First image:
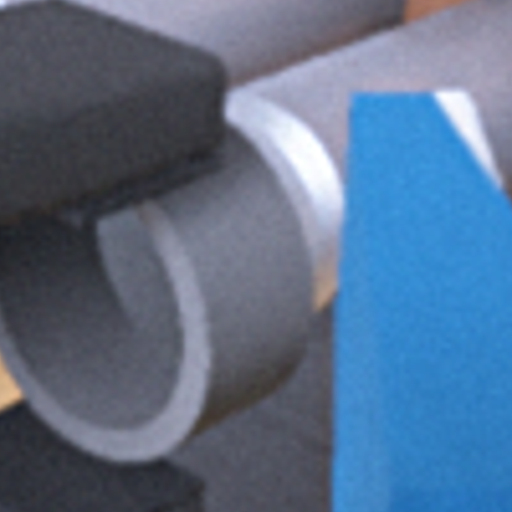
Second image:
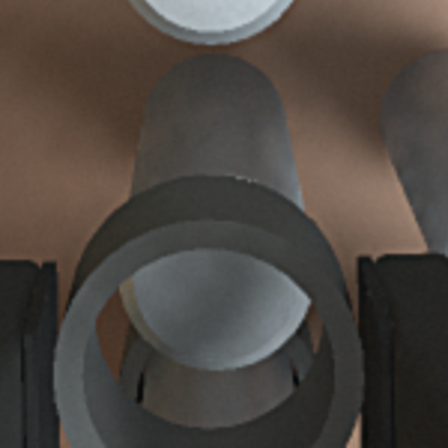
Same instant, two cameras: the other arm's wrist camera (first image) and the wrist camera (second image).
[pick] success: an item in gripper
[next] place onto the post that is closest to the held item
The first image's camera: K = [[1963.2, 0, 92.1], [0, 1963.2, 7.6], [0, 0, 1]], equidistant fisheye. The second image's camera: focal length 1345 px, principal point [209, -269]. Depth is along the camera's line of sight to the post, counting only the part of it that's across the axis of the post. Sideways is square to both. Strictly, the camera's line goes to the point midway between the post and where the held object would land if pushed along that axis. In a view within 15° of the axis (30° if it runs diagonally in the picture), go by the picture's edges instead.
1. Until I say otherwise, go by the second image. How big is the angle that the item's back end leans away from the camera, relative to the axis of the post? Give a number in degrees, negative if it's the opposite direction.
0
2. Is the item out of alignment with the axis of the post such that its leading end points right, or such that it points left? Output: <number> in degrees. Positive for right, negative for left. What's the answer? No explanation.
0
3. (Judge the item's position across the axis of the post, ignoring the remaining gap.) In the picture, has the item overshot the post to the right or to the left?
It has overshot to the left.
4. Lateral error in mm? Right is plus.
-0.9 mm
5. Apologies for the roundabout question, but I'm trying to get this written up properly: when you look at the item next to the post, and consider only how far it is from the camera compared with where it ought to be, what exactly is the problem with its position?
It's too far from the camera
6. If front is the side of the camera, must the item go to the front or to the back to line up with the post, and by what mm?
To the front, 0.7 mm.
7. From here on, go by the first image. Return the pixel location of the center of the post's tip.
[242, 215]
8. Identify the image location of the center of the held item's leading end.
[190, 251]
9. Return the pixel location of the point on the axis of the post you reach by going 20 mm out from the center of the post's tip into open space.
[100, 278]
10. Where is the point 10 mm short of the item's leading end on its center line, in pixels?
[117, 284]
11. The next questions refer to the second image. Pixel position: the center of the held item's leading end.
[208, 314]
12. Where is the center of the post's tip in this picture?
[216, 278]
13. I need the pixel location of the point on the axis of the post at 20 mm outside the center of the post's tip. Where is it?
[217, 354]
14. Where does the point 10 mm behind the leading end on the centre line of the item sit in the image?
[208, 354]
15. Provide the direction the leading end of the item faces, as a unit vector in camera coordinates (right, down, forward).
[0.00, 0.00, 1.00]
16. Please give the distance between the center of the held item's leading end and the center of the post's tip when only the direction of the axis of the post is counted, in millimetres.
8.4 mm
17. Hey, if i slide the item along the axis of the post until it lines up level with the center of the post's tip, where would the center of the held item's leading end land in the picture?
[208, 284]
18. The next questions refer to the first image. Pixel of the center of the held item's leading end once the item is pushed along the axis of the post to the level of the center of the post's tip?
[247, 225]
